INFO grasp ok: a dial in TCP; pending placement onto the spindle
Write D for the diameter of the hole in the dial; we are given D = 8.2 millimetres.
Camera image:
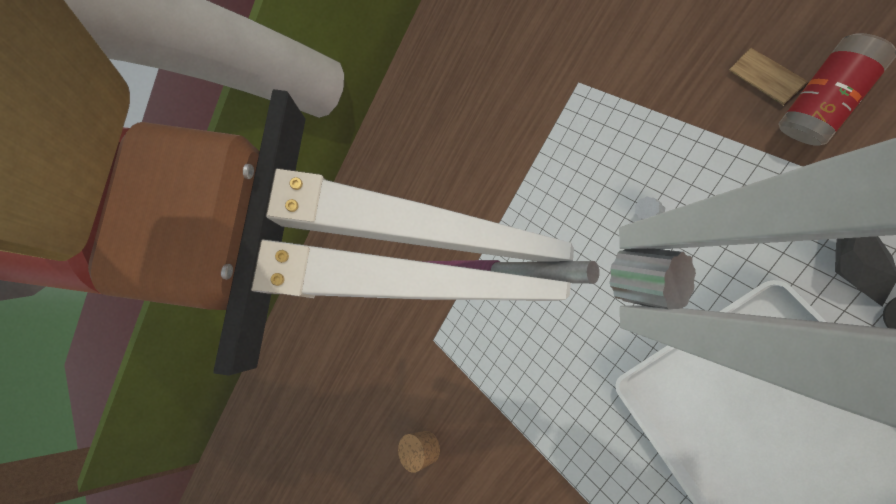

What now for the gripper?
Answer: Tilt the dial's tail end 7.8° toward the top of the picture and 4.9° away from the viewer, pivoting on its leading end. Move the dial 10 mm away from the viewer. Then slide it straight on.
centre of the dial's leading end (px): (626, 273)
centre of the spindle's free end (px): (593, 272)
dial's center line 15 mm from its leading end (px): (676, 281)
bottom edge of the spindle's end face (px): (593, 283)
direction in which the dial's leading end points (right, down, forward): [-0.57, -0.10, 0.82]
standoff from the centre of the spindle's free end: 17 mm
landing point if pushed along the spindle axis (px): (575, 273)
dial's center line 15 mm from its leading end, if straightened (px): (679, 274)
